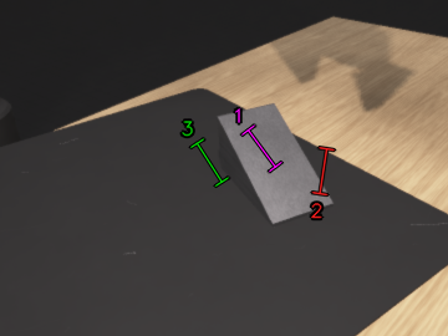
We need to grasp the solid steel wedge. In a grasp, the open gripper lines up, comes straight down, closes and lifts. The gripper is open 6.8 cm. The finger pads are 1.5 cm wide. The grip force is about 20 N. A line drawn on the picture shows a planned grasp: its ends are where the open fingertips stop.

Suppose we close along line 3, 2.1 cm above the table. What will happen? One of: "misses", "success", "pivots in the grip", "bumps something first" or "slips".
misses
